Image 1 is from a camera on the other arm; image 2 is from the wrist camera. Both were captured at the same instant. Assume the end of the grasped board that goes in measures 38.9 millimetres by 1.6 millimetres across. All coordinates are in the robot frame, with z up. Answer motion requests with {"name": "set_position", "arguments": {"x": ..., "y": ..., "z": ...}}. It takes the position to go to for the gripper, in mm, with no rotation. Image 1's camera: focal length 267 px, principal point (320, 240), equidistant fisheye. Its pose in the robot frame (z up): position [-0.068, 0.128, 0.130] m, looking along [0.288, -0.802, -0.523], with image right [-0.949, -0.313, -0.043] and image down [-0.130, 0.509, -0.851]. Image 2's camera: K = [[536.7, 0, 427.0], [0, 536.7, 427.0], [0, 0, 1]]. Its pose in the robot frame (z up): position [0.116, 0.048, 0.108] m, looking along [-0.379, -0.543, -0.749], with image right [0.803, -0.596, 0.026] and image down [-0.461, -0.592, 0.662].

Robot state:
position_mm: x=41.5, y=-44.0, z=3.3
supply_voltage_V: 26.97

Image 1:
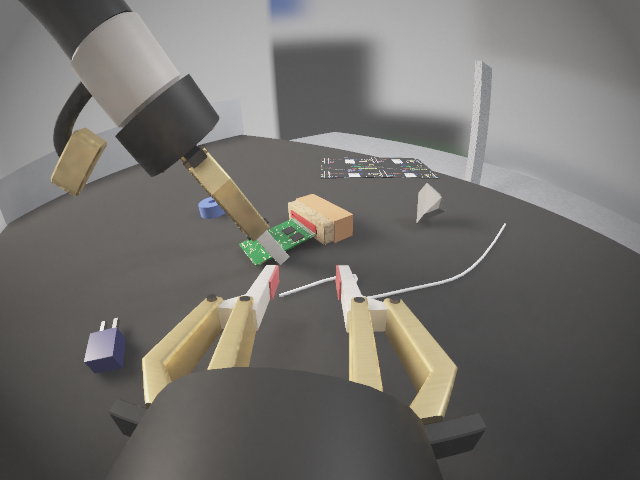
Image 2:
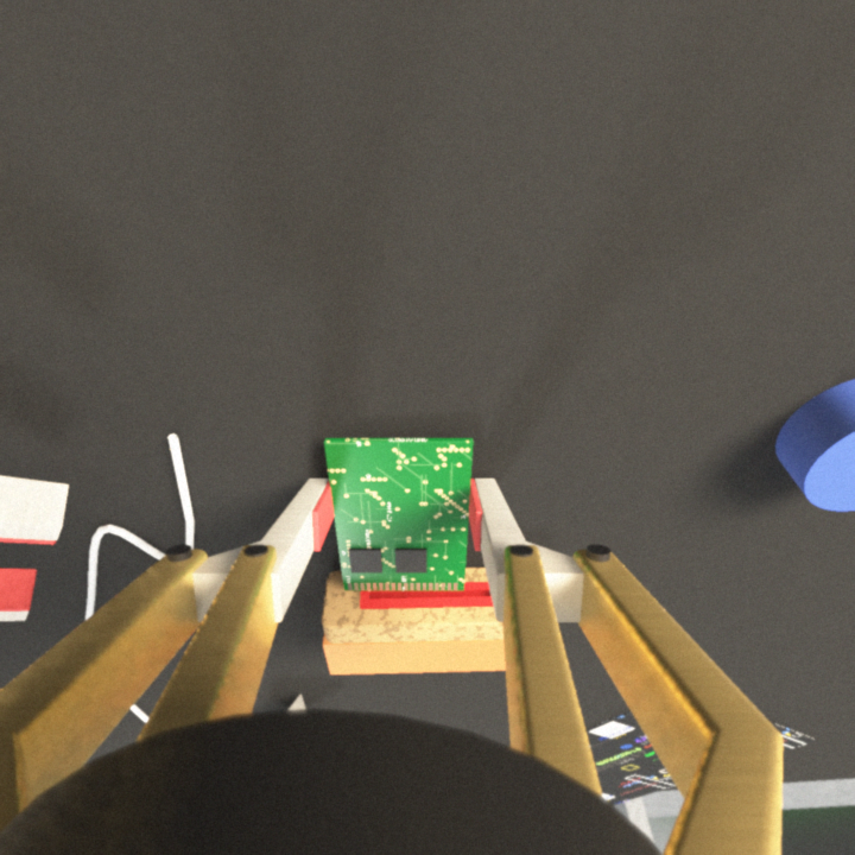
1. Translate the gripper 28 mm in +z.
{"name": "set_position", "arguments": {"x": 41.5, "y": -44.0, "z": 31.3}}
